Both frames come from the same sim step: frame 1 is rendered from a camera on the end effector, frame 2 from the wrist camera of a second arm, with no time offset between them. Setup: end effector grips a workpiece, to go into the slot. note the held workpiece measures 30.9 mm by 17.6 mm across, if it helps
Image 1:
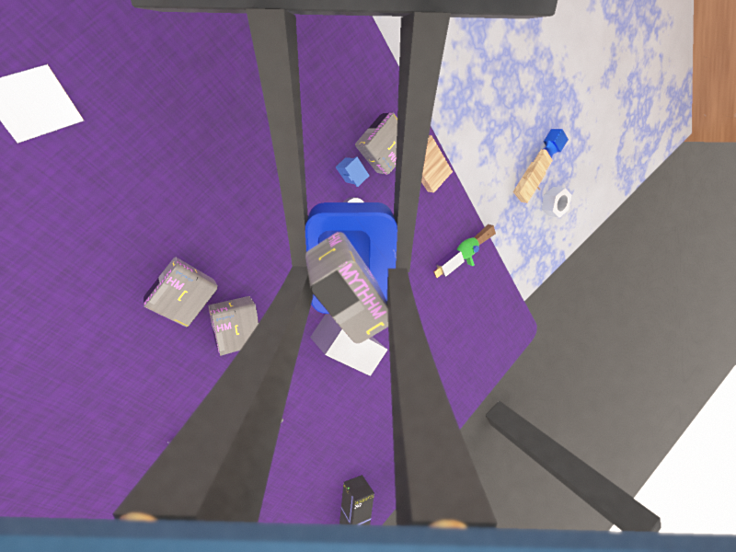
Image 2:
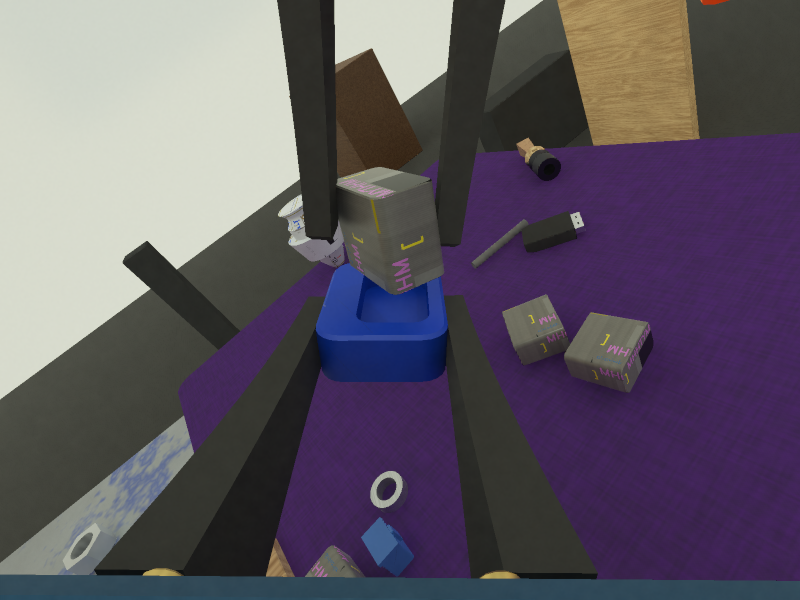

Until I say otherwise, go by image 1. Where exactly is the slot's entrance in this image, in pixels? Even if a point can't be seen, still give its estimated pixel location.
[344, 268]
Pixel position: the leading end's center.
[343, 270]
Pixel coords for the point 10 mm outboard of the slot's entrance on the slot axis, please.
[344, 279]
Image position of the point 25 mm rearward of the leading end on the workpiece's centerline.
[354, 303]
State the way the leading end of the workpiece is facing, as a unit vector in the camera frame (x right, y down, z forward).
[-0.21, -0.46, 0.87]
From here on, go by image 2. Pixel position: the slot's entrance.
[394, 292]
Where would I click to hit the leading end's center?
[394, 268]
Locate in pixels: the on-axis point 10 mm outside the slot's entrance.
[393, 264]
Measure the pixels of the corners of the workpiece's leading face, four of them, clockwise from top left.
[347, 263], [394, 245], [448, 273], [394, 297]
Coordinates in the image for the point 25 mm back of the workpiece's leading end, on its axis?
[377, 186]
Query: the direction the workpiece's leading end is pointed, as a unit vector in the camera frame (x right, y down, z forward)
[0.17, 0.85, 0.49]
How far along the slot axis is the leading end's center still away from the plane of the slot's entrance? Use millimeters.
10.7 mm
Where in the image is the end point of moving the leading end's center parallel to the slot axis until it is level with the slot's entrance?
[395, 299]
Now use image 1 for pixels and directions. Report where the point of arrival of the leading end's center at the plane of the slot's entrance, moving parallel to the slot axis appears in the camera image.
[343, 259]
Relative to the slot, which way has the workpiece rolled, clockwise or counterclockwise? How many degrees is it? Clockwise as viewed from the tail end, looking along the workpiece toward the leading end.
counterclockwise, 31 deg
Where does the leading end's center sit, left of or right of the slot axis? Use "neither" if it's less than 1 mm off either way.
neither
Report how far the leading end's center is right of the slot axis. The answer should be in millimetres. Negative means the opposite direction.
-0.6
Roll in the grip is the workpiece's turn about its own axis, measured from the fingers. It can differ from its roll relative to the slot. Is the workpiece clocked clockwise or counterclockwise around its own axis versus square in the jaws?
counterclockwise
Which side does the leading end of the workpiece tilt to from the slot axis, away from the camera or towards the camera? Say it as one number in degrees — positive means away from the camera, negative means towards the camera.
0
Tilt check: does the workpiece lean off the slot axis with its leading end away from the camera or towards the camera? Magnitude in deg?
0 deg
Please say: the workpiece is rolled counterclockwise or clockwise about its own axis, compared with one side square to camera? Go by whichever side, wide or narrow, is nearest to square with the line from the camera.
counterclockwise
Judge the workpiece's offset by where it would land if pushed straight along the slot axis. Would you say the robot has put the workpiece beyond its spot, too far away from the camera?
No
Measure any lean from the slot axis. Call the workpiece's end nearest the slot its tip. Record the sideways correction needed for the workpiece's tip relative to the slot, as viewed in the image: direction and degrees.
Right, 9°
